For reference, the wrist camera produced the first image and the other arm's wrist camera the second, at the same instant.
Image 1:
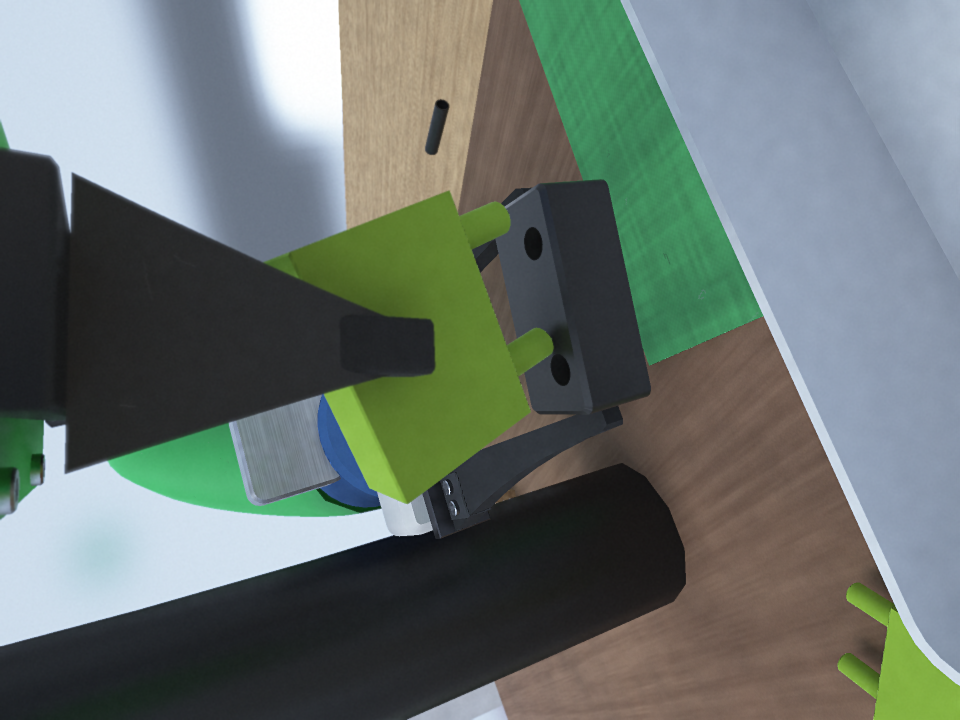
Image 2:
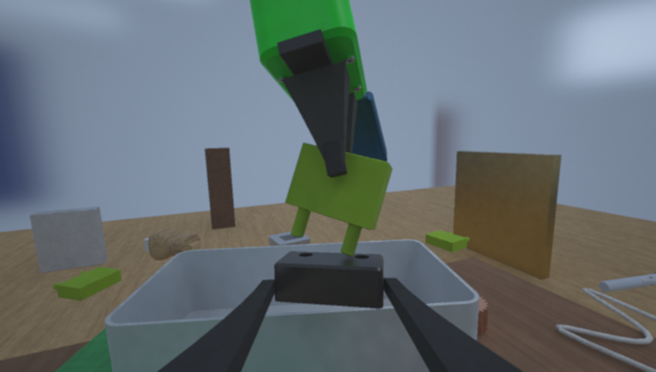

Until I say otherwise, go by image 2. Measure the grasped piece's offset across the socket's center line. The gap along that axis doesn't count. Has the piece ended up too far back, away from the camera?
Yes

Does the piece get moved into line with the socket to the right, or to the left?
right

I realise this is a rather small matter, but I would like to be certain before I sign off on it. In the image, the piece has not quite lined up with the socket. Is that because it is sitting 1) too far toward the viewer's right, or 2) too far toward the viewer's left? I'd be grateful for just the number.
2

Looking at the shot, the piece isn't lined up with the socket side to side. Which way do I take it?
Right

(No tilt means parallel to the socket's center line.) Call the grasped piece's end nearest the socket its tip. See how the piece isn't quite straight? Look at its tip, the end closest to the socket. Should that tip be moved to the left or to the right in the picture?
Right

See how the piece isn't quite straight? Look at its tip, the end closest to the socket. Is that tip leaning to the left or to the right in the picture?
Left

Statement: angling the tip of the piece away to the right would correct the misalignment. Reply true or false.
true

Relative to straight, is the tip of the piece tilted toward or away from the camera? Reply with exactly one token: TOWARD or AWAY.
TOWARD

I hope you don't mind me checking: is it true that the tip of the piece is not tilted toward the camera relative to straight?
No

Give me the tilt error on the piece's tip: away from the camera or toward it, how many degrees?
Toward the camera, 4°
